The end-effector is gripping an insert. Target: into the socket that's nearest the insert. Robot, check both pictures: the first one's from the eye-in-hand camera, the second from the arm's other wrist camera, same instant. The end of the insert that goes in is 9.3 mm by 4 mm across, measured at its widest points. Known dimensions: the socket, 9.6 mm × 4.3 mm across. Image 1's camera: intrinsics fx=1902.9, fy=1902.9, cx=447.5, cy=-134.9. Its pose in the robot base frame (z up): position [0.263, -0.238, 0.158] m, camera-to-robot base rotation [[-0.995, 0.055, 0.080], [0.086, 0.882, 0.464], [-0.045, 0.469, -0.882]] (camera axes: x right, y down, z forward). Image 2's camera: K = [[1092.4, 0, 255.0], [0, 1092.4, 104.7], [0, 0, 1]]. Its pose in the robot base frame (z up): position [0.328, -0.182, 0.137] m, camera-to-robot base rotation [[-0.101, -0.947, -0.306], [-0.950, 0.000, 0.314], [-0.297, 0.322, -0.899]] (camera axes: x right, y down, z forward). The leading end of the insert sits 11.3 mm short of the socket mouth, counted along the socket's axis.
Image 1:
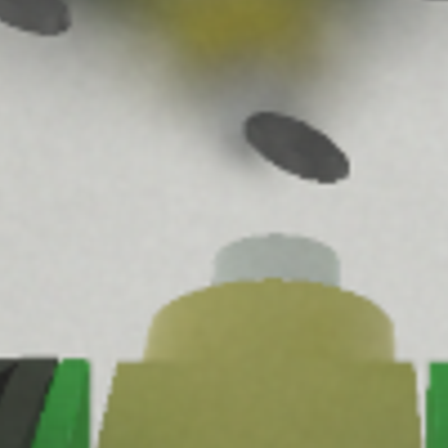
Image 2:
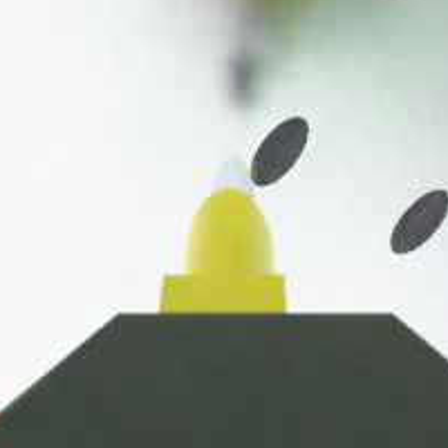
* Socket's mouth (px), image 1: (297, 148)
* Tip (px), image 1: (277, 257)
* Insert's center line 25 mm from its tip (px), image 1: (266, 417)
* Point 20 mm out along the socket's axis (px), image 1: (311, 250)
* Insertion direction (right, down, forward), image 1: [-0.13, -0.21, 0.97]
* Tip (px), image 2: (232, 197)
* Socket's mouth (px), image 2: (279, 152)
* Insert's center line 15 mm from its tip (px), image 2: (229, 289)
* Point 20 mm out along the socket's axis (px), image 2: (278, 271)
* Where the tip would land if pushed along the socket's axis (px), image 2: (237, 135)
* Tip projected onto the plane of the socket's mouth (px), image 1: (271, 199)

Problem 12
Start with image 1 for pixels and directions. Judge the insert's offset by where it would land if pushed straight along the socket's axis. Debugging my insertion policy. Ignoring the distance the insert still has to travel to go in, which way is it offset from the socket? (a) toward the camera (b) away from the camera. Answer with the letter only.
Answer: b

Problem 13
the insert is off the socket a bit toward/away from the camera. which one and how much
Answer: away, 4.1 mm

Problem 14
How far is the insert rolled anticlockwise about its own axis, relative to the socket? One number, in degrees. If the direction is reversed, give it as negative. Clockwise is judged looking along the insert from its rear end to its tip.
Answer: 30

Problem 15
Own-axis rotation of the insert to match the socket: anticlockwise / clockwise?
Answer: Clockwise

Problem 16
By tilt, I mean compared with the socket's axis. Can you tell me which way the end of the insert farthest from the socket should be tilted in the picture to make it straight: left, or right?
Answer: Right

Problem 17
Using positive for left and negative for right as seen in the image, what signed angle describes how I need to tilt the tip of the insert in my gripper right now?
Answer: 4°
